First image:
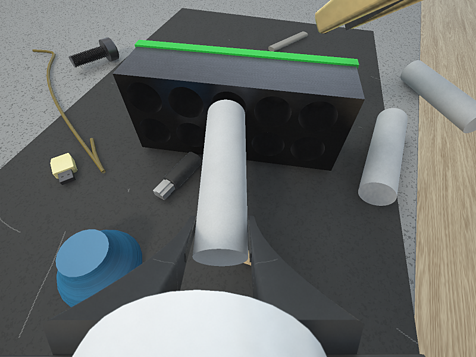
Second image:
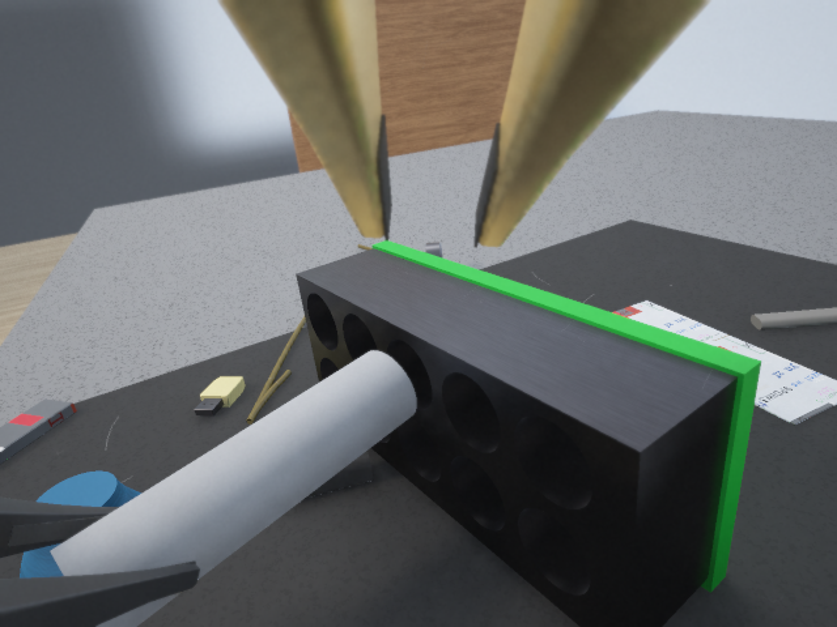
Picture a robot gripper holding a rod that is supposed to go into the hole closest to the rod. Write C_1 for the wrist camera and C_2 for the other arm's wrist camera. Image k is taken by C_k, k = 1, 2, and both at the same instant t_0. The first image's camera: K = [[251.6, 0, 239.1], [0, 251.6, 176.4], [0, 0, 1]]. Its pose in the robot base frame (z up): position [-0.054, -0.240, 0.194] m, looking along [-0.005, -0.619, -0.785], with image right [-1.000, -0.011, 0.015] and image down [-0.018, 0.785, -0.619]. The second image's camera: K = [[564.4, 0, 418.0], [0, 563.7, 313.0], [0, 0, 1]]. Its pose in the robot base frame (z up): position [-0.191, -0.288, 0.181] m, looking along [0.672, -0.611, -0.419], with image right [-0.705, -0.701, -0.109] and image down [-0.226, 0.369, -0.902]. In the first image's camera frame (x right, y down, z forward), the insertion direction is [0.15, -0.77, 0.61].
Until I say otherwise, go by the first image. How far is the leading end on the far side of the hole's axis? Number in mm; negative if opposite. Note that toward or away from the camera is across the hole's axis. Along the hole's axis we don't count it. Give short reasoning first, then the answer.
The first image: leading end at (226, 115), hole at (228, 107)
The second image: leading end at (388, 384), hole at (408, 375)
Let g be the gap along the axis, d the offset away from the first image's camera, and s the offset to the right in the first image
s ≈ 0.0 mm
In the first image it looks 5.9 mm out along the axis: 0.61 g + 0.79 d = 5.9
In the second image it looks 8.5 mm out along the axis: 0.89 g + 0.35 d - 0.29 s = 8.5
Solving: g = 9.5 mm, d = 0.1 mm
=> 0.1

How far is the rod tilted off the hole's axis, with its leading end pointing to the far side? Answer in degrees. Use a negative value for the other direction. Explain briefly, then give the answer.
Leading end at (226, 115)
50 mm back along its center line: (224, 164)
If it were straight, that would be at (212, 161)
The difference has a component of 0.5 px to the far side
At about 0.94 px/mm, that's 0.5 / 0.94 = 0.5 mm
Its tail end leans asin(0.5 / 50) = 1° that way, so its leading end points to the near side
=> -1

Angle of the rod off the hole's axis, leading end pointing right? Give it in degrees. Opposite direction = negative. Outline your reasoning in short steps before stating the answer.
Leading end at (226, 115)
50 mm back along its center line: (224, 164)
If it were straight, that would be at (212, 161)
The difference has a component of 12.3 px right
At about 1.48 px/mm, that's 12.3 / 1.48 = 8.3 mm
Its tail end leans asin(8.3 / 50) = 10° that way, so its leading end points left
=> -10

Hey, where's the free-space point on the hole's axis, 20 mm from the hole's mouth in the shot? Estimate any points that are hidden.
(223, 123)

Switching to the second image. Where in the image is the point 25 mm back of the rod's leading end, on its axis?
(338, 419)

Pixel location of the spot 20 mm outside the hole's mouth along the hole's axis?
(365, 395)

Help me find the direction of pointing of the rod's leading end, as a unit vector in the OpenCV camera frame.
[0.68, -0.42, 0.60]

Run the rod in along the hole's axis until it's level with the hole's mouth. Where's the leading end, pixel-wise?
(408, 375)

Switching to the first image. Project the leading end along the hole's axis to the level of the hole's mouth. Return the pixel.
(228, 107)

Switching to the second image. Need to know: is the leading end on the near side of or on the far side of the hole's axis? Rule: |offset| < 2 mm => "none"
none
